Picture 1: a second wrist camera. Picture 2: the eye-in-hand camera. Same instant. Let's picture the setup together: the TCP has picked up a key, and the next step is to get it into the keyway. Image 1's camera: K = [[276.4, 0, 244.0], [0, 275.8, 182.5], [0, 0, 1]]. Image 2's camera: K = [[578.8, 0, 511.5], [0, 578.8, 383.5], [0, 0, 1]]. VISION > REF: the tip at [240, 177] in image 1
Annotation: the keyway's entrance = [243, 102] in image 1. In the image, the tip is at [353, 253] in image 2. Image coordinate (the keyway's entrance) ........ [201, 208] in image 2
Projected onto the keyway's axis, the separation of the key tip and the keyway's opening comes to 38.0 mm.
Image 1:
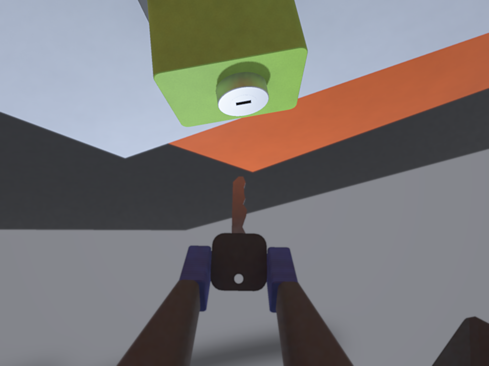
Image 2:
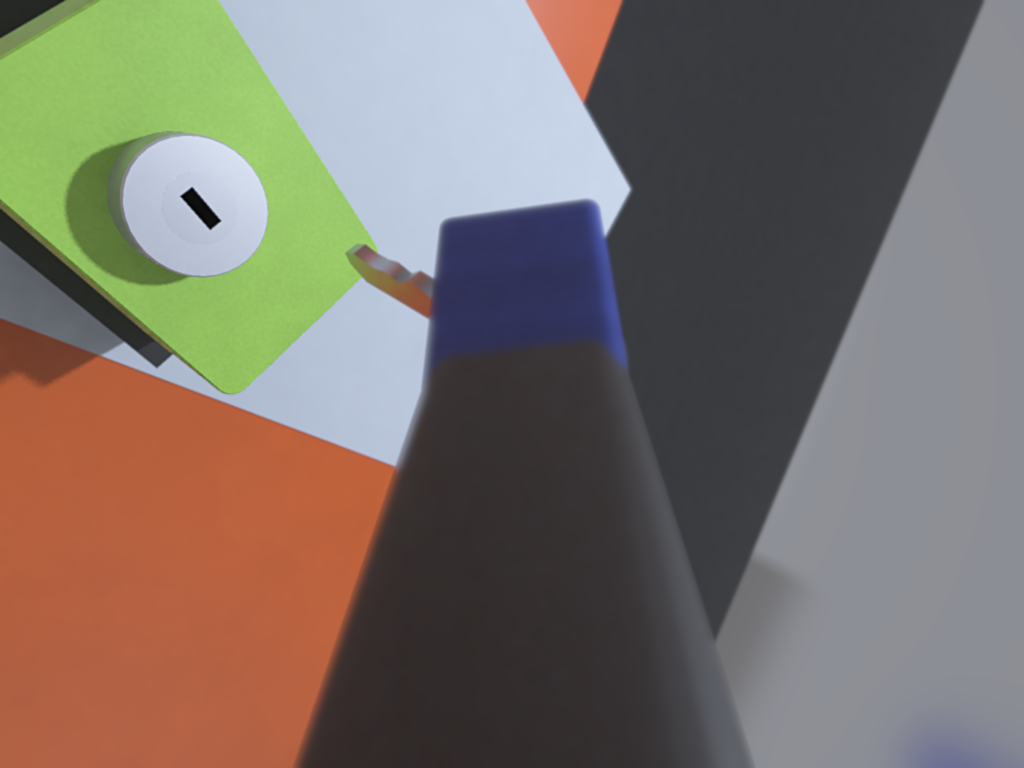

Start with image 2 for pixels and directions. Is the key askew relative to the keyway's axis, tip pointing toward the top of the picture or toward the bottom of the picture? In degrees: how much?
up, 8°
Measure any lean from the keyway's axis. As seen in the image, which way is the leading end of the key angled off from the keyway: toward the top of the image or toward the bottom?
top
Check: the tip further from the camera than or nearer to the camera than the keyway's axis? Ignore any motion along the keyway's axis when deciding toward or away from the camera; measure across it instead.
further
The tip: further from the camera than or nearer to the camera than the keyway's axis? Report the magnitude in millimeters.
further, 10.1 mm
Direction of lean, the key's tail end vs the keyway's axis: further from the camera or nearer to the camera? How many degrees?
further, 7°
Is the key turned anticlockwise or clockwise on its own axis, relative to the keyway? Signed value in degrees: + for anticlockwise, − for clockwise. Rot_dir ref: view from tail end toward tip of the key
-5
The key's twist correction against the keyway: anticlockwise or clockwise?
The twist correction is anticlockwise.
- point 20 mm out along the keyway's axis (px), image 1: [249, 137]
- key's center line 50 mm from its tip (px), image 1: [238, 282]
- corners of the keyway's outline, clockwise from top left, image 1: [235, 102], [251, 99], [251, 103], [236, 105]
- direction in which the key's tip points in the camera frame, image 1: [0.02, -0.95, 0.31]
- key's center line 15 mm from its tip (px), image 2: [411, 286]
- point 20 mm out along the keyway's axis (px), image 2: [246, 224]
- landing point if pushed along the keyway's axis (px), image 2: [252, 220]
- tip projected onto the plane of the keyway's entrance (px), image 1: [230, 111]
